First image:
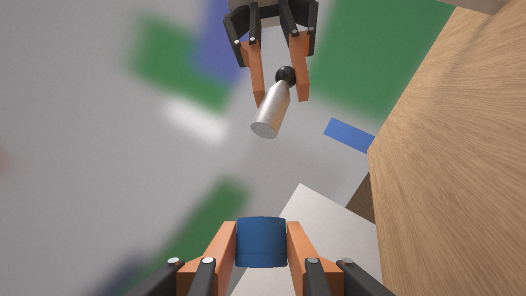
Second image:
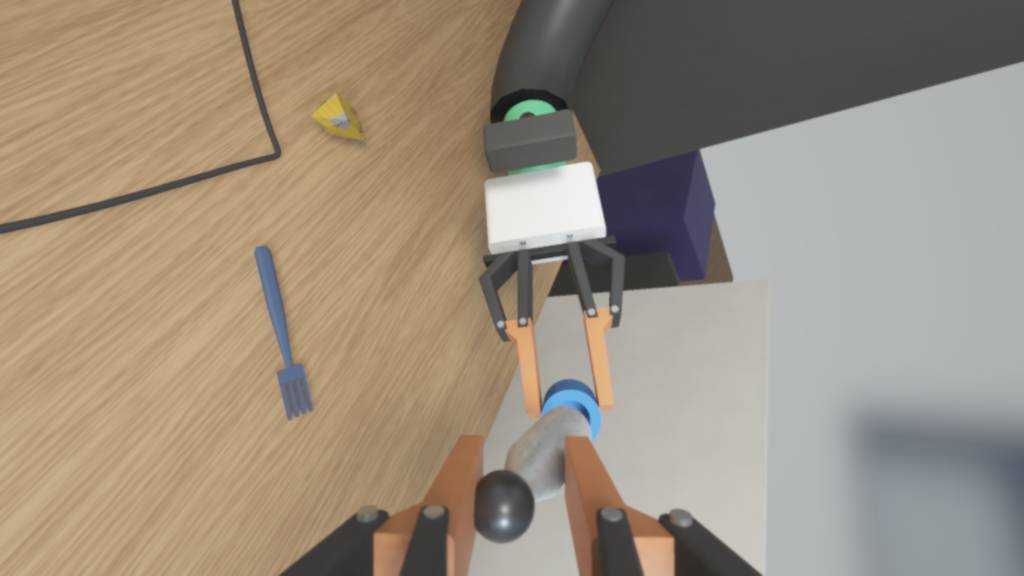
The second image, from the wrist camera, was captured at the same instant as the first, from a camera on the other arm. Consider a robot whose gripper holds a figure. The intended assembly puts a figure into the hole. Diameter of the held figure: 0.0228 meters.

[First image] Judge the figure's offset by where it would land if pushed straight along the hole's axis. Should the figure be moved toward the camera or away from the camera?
away from the camera
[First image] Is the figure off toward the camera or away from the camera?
toward the camera
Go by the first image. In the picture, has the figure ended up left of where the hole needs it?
No
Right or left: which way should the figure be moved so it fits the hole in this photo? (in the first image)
left
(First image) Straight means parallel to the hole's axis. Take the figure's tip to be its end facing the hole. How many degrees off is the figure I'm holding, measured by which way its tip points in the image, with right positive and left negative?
-20°
